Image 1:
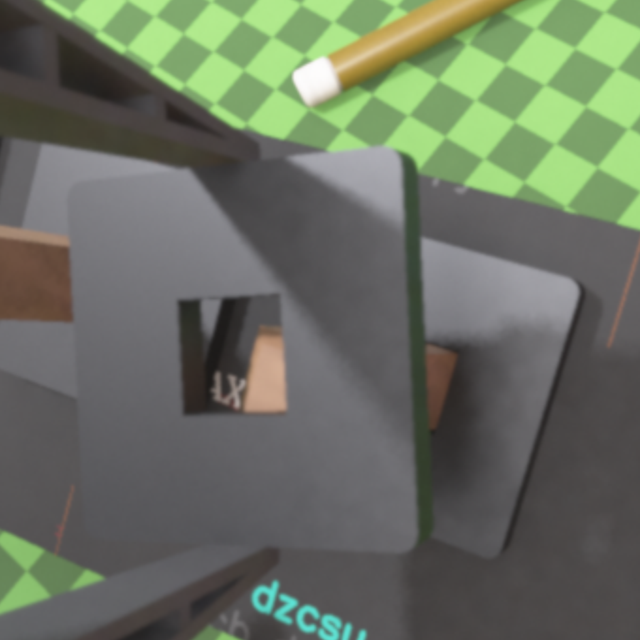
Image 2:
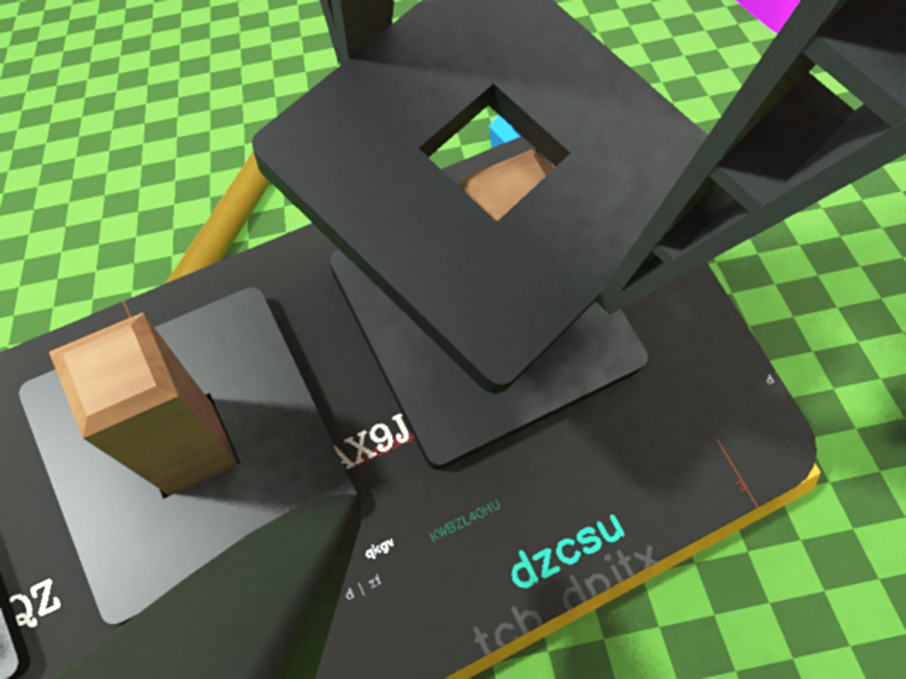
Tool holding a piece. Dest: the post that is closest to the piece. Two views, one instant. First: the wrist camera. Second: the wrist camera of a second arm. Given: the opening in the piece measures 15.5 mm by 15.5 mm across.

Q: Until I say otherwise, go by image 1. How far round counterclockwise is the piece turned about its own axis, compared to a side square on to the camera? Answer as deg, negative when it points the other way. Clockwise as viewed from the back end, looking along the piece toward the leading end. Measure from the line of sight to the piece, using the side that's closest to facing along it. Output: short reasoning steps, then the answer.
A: Across its leading end, its midline runs from x=244, y=169 to x=261, y=536
Square to the camera, that would run from x=237, y=170 to x=269, y=537
So it's rolled about 3° clockwise
Final answer: -3
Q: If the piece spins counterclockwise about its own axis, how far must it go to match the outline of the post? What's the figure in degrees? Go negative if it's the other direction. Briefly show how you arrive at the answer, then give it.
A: Across its leading end, its midline runs from x=244, y=169 to x=261, y=536
Matched to the post, that would run from x=298, y=173 to x=210, y=525
So it's rolled about 19° counterclockwise
Final answer: -19
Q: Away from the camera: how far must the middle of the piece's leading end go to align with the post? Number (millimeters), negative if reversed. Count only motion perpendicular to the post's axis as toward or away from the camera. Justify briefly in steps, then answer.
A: Image 1: leading end at x=253, y=354, post at x=283, y=387
Image 2: leading end at x=489, y=170, post at x=520, y=192
Let g be the gap along the axis, d the offset away from image 1's camera, and s the offset downward in image 1
s ≈ -4.7 mm
In image 1 it looks 3.8 mm out along the axis: 0.44 g + 0.9 d + 0.03 s = 3.8
In image 2 it looks 1.9 mm out along the axis: 0.49 g - 0.77 d - 0.42 s = 1.9
Solving: g = 3.8 mm, d = 2.5 mm
Final answer: -2.5
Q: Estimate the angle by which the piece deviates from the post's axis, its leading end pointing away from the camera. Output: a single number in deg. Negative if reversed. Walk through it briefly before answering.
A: If it were straight, the piece would be seen about 28° from end-on
It's seen about 29° from end-on
Its back end leans 29 - 28 = 1° away from the camera, so its leading end points towards the camera
Final answer: -1
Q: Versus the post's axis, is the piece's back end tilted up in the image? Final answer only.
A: no
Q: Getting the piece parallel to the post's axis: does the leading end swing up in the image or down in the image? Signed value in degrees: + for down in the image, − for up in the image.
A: 2
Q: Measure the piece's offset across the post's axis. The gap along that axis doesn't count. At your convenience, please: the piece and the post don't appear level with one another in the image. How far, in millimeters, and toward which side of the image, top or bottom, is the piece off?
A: Toward the top, 4.7 mm
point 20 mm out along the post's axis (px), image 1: x=210, y=392
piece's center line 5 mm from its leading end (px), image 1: x=235, y=355
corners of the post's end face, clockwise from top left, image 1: x=262, y=343, x=323, y=364, x=304, y=432, x=243, y=410
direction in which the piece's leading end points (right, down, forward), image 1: [0.42, -0.04, 0.91]
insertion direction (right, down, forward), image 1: [0.41, 0.00, 0.91]
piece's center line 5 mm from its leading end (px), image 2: x=494, y=154
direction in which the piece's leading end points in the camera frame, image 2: [-0.08, 0.28, 0.96]
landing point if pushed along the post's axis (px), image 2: x=487, y=183
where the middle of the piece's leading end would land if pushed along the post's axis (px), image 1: x=265, y=354
